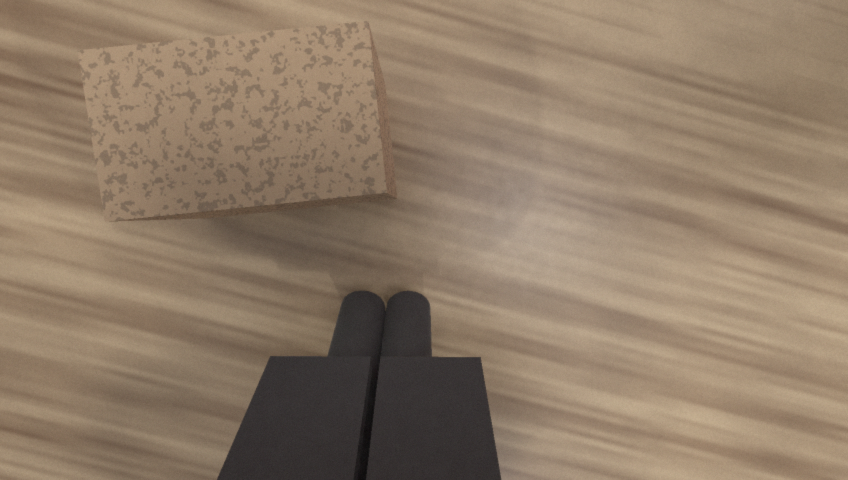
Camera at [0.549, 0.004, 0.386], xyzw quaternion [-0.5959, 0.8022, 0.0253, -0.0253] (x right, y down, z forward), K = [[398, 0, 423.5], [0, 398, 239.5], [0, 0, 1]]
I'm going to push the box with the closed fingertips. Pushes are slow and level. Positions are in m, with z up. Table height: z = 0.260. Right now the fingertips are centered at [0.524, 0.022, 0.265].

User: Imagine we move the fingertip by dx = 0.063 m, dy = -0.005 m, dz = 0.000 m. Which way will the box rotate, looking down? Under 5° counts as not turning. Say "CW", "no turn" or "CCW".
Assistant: CCW

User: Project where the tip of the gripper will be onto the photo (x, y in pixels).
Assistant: [339, 104]

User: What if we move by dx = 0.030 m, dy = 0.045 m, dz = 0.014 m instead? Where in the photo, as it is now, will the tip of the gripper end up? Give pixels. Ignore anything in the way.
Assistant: [187, 264]

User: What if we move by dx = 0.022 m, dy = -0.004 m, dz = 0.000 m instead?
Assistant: [377, 235]
